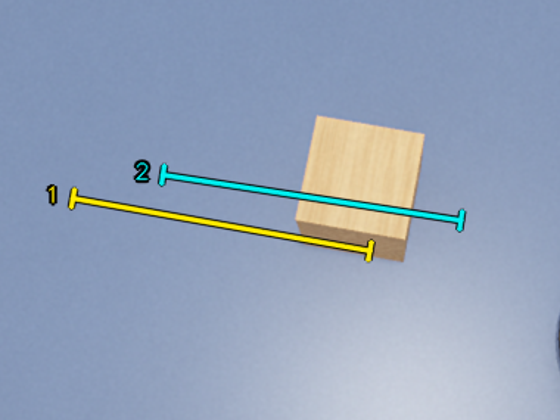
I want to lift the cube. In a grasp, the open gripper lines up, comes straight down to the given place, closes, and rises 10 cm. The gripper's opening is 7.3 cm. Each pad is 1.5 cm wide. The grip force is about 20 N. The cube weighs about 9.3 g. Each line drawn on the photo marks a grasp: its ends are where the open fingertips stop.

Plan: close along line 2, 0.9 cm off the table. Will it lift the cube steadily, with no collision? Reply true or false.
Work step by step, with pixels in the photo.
Open fingertips: [162, 174] and [460, 220]
Way in: clear.
The fingers overlap it by 1.6 cm from their tips.
Width at the pads: 2.4 cm
Once gripped, the pads press on it head-on.
Weight: about 9.3 g
Center of mass: [362, 191], 0.2 cm horizontally from the middle of where it's gripped
The pads can hold that.
Answer: true
